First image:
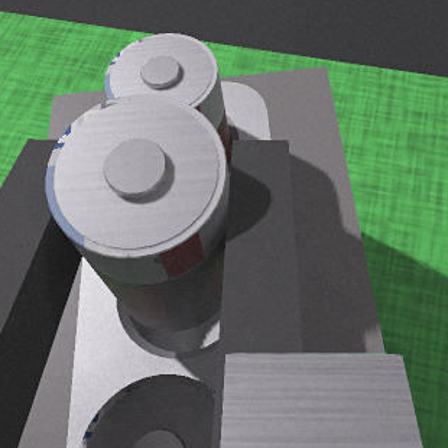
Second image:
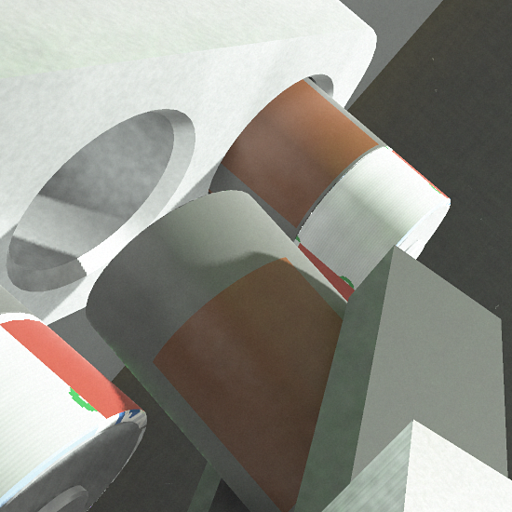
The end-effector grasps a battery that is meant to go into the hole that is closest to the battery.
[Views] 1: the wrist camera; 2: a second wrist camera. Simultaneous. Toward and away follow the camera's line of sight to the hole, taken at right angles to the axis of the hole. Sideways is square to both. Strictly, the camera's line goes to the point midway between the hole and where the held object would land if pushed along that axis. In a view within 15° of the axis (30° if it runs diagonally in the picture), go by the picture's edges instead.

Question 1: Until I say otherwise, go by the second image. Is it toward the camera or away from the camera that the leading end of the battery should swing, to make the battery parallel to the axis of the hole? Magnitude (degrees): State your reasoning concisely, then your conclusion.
If it were straight, the battery would be seen about 71° from end-on
It's seen about 67° from end-on
Its tail end leans 71 - 67 = 4° toward the camera, so its leading end points away from the camera
Answer: 4° toward
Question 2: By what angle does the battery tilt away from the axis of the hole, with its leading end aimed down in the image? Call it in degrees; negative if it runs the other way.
-7
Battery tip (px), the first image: x=175, y=268
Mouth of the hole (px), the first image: x=184, y=289
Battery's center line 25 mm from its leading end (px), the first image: x=159, y=228
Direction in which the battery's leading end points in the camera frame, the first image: [0.00, 0.49, 0.87]
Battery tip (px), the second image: x=173, y=259
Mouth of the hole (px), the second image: x=108, y=202
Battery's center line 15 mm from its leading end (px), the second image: x=248, y=343
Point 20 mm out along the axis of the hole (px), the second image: x=222, y=302
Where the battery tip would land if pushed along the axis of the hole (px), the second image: x=108, y=202
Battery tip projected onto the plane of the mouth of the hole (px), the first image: x=183, y=289
